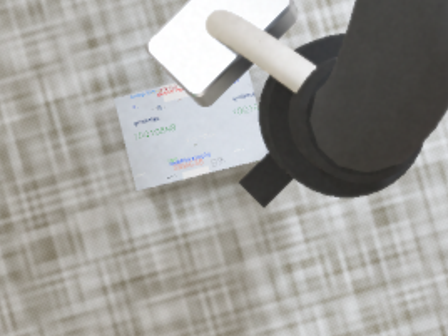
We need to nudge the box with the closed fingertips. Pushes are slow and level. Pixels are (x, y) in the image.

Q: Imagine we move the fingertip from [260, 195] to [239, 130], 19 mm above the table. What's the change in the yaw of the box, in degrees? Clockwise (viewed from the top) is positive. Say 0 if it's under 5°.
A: -28
